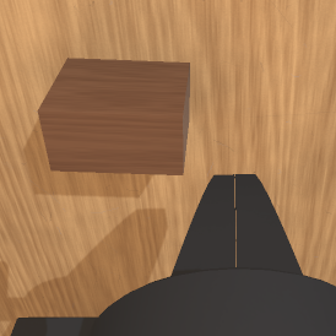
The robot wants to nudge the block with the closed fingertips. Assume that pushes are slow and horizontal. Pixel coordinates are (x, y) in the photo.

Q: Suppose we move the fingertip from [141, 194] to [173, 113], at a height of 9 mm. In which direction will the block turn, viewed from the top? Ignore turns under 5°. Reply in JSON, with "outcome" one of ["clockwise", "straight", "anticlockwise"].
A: {"outcome": "anticlockwise"}
